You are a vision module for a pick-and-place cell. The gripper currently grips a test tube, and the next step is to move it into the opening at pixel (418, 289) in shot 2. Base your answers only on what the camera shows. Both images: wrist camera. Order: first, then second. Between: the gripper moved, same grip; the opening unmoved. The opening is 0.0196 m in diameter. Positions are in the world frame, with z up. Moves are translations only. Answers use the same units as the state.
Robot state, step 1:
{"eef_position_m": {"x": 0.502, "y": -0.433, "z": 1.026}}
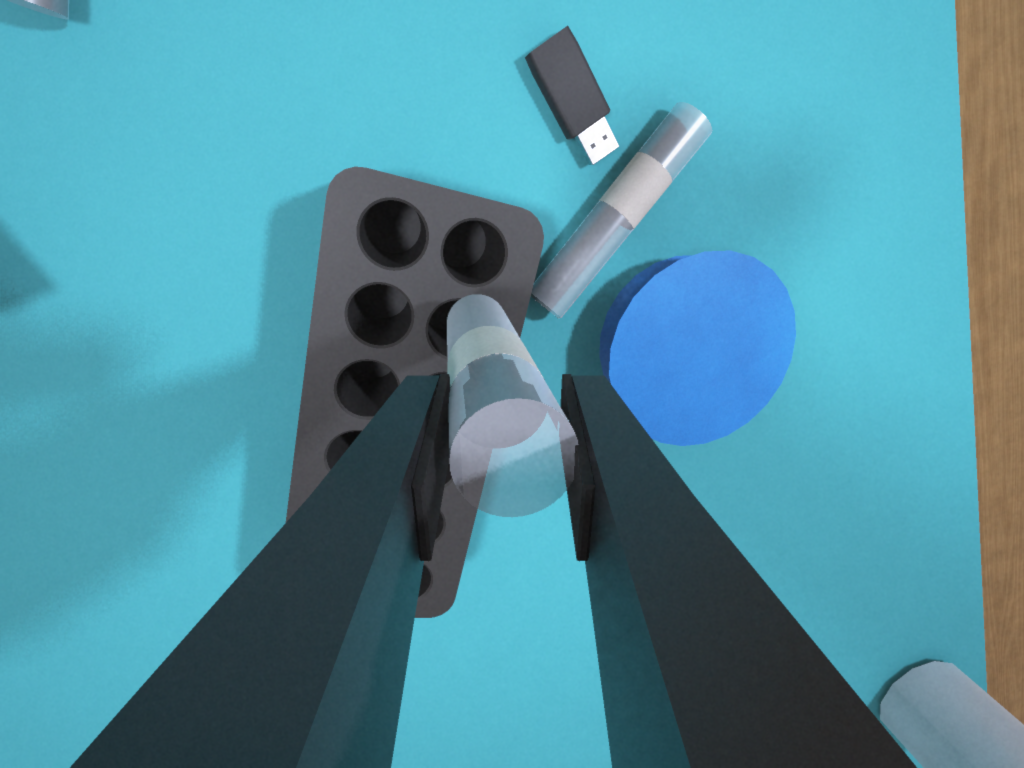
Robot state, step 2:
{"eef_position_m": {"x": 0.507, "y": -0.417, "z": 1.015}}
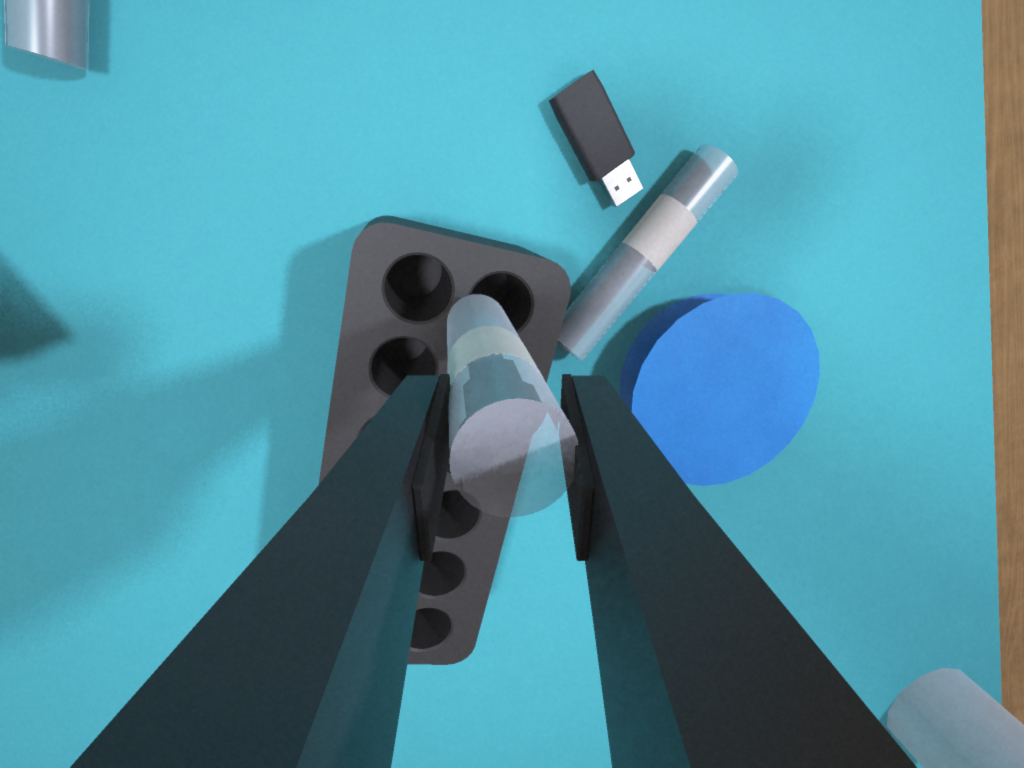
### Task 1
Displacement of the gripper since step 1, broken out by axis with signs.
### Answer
{"x": 0.005, "y": 0.016, "z": -0.011}
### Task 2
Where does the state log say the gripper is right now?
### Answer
{"x": 0.507, "y": -0.417, "z": 1.015}
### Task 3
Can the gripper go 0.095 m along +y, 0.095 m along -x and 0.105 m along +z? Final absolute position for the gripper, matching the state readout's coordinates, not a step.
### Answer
{"x": 0.412, "y": -0.322, "z": 1.120}
